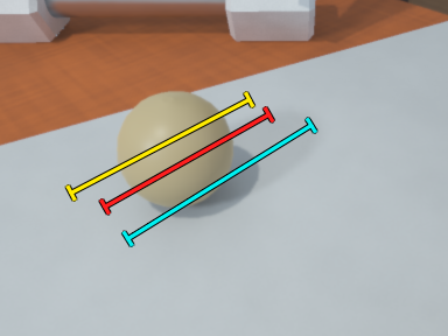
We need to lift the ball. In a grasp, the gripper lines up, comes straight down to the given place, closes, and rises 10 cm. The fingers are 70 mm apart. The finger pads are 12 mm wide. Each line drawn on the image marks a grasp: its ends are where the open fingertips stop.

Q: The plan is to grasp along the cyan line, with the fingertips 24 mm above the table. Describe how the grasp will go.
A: The fingers miss it, and close on air.
